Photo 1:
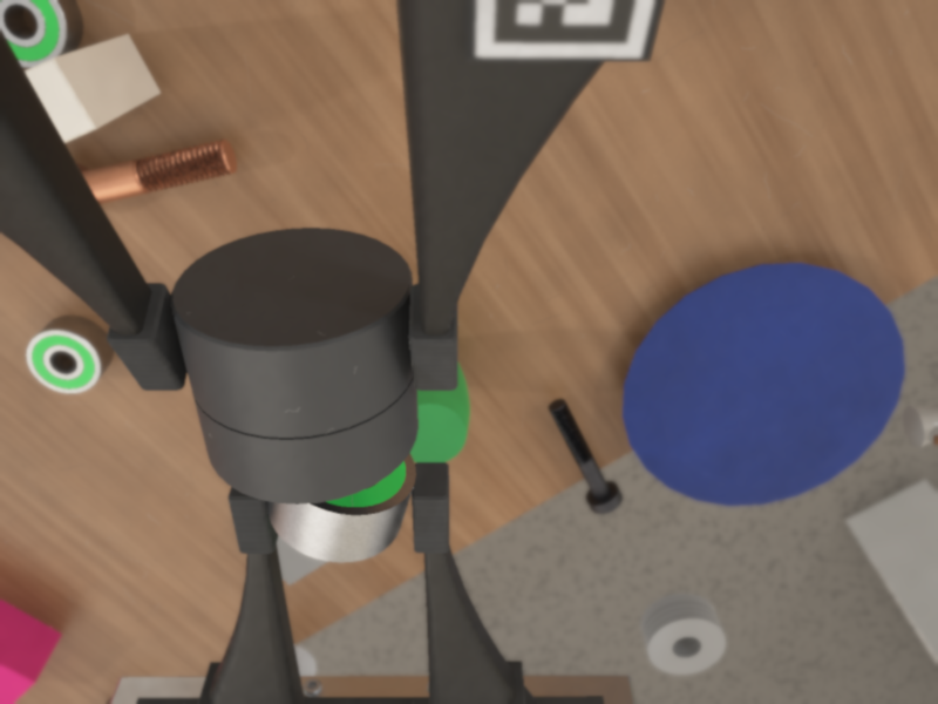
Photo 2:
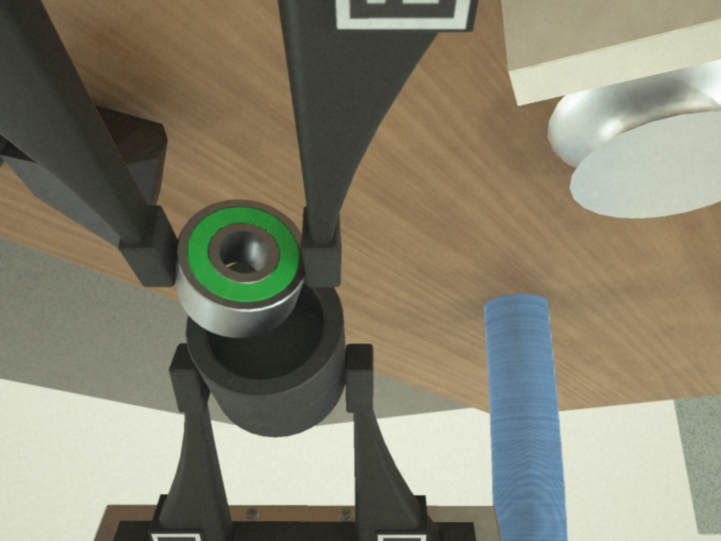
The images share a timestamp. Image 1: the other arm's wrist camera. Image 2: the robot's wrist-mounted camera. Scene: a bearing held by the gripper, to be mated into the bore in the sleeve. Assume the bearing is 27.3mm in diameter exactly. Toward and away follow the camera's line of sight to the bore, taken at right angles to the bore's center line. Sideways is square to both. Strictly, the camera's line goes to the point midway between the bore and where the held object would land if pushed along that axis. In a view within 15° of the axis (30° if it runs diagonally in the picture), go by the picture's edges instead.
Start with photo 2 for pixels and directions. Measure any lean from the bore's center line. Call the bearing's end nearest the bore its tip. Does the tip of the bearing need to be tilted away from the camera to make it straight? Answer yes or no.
no
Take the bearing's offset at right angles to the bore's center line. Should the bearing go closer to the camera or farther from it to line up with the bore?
Closer
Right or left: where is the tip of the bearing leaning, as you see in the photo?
left
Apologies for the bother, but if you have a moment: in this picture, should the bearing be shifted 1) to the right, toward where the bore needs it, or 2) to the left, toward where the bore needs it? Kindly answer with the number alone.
1
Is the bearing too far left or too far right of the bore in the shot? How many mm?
Left, 2.9 mm
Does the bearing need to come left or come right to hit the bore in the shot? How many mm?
Right, 2.9 mm
